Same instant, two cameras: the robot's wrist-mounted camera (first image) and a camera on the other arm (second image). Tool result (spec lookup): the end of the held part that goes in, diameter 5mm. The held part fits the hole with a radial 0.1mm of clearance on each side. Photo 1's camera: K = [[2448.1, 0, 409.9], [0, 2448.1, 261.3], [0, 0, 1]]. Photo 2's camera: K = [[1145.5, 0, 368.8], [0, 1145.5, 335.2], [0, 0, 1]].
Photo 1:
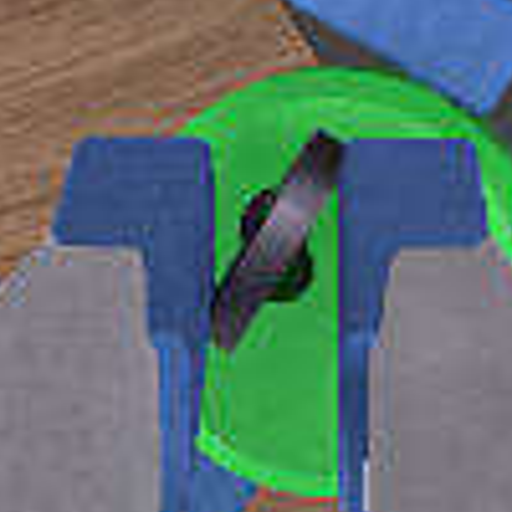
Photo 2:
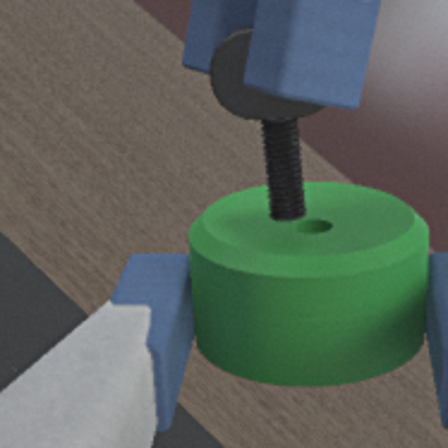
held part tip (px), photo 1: [275, 220]
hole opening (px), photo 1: [280, 268]
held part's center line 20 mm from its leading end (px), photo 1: [272, 242]
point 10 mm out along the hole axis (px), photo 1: [266, 285]
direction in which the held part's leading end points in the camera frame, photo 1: [-0.04, -0.09, 1.00]
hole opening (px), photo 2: [313, 226]
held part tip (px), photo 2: [288, 216]
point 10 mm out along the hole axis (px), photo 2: [312, 153]
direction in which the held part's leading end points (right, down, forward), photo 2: [0.06, 0.92, 0.39]
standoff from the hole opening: 2.2 mm
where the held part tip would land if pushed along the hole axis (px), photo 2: [288, 232]
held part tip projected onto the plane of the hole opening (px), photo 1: [278, 217]
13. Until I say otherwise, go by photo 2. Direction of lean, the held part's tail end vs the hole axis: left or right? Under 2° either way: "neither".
left
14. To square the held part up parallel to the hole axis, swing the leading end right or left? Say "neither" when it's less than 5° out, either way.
neither
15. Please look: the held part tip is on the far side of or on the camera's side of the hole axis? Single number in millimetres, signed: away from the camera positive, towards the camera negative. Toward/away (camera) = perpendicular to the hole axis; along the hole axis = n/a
-2.0
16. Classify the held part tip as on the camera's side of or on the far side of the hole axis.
camera's side
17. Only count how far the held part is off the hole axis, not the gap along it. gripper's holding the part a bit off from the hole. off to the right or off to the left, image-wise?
to the left
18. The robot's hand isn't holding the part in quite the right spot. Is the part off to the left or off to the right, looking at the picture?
It's off to the left.
